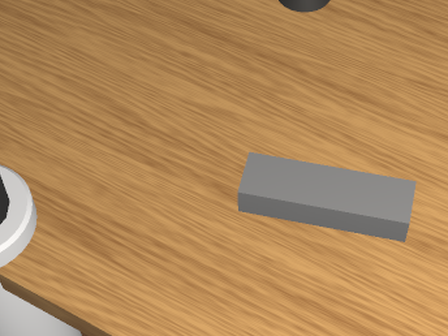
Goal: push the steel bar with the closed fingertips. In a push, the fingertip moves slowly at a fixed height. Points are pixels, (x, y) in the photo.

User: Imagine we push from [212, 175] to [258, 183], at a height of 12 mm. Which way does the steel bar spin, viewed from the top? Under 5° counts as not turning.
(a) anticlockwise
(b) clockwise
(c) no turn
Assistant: c
